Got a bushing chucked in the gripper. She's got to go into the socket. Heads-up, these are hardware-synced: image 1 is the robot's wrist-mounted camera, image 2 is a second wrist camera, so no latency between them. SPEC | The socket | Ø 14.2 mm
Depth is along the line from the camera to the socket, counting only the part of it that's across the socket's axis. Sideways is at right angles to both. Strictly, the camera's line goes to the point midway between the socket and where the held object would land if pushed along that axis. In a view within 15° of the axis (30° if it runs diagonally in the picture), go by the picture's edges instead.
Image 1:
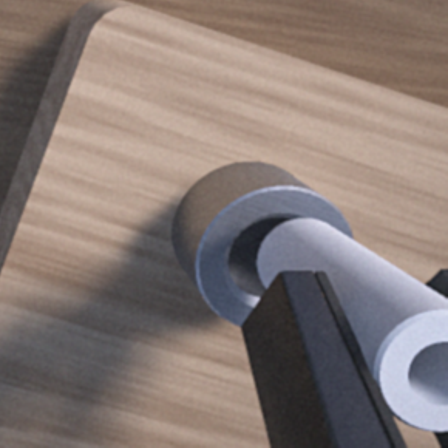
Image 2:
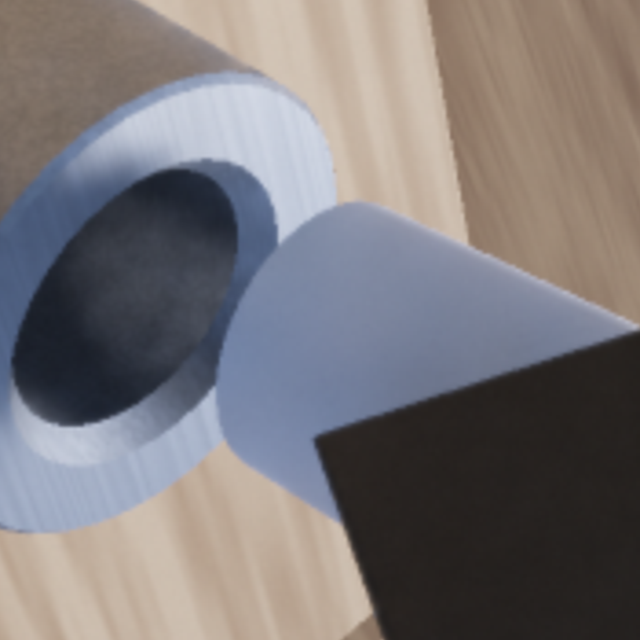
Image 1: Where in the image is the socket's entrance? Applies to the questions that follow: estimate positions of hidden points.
(276, 262)
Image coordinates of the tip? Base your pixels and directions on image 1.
(303, 261)
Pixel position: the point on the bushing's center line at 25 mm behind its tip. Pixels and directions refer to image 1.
(421, 356)
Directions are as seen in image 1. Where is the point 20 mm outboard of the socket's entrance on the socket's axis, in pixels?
(355, 340)
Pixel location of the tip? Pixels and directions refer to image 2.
(319, 337)
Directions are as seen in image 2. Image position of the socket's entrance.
(147, 315)
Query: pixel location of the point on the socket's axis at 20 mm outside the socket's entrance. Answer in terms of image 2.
(533, 607)
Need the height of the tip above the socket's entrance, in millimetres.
7 mm
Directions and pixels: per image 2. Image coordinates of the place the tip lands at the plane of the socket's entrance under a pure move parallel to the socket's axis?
(198, 253)
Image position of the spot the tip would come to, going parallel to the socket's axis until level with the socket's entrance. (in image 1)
(279, 239)
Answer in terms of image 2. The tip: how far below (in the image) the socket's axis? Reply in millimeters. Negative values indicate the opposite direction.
-4
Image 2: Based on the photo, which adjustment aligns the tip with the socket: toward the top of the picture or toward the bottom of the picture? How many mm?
Down, 4 mm
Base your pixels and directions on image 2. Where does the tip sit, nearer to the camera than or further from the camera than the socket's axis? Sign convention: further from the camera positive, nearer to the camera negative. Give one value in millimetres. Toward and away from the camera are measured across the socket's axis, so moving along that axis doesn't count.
0
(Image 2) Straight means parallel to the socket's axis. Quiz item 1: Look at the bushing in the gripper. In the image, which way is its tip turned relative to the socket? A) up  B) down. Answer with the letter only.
B
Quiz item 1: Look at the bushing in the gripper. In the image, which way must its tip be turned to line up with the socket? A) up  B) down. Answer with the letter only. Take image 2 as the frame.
A
